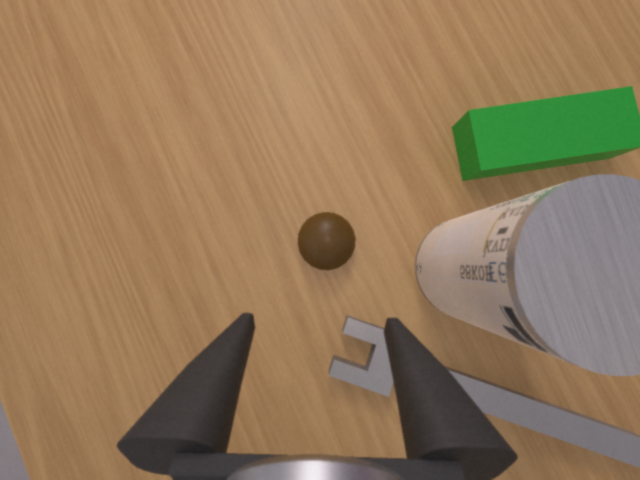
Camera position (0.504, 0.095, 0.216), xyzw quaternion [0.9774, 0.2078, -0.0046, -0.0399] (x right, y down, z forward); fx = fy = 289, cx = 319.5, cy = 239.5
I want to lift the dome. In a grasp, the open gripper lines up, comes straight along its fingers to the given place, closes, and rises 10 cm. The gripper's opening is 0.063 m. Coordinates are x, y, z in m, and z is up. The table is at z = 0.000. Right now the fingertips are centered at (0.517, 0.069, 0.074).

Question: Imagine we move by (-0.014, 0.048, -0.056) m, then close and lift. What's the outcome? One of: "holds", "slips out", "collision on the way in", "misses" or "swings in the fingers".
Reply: slips out

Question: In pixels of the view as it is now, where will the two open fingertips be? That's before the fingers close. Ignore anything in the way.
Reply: (282, 231) and (373, 234)
